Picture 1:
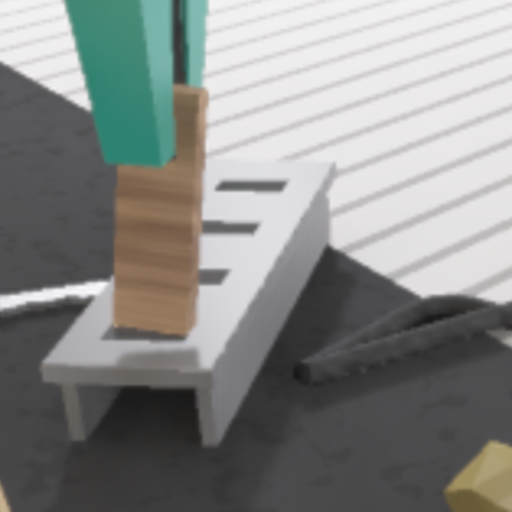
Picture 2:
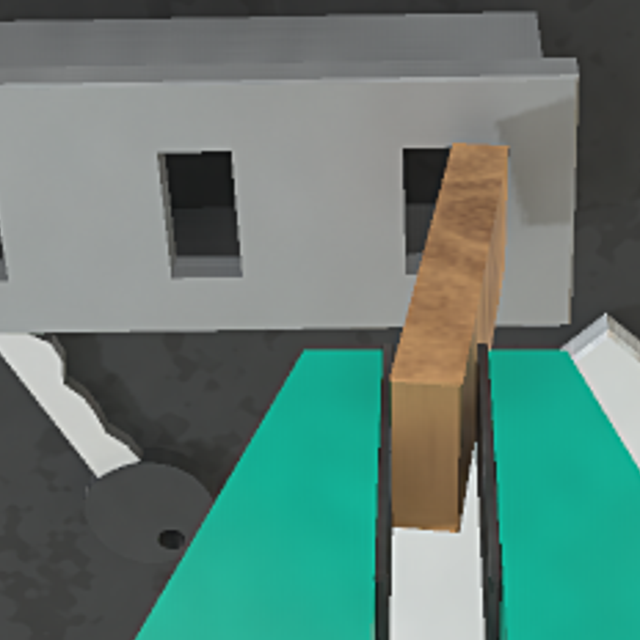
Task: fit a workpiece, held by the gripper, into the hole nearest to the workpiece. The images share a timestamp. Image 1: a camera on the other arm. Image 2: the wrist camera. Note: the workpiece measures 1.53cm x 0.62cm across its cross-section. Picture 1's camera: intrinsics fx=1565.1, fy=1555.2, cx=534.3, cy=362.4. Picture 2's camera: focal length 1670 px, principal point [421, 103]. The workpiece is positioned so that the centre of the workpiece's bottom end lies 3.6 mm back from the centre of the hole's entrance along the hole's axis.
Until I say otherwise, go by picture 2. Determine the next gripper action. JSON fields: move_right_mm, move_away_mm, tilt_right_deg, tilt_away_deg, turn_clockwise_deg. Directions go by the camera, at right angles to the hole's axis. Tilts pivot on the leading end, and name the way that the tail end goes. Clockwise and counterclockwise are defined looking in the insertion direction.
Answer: {"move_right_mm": -4.5, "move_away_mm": 3.1, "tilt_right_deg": 7, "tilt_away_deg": 8, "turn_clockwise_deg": -1}

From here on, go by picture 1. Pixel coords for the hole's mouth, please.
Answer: [148, 331]

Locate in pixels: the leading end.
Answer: [154, 325]

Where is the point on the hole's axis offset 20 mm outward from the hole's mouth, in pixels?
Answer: [135, 242]

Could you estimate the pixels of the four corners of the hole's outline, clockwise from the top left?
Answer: [113, 321], [195, 323], [183, 342], [99, 339]

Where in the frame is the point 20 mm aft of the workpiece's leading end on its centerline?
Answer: [158, 231]

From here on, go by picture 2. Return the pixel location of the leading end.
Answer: [479, 205]

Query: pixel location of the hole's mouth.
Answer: [440, 212]

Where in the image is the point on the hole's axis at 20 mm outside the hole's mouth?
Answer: [442, 318]

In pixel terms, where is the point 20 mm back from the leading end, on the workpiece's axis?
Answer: [460, 291]

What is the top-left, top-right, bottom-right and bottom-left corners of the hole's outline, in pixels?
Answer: [402, 148], [476, 147], [477, 273], [405, 274]

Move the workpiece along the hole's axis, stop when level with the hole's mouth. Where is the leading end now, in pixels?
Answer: [478, 188]

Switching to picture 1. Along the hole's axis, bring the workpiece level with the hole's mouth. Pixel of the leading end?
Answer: [156, 341]

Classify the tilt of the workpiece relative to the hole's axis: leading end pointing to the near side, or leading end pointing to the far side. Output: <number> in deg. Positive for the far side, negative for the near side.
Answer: -4.1
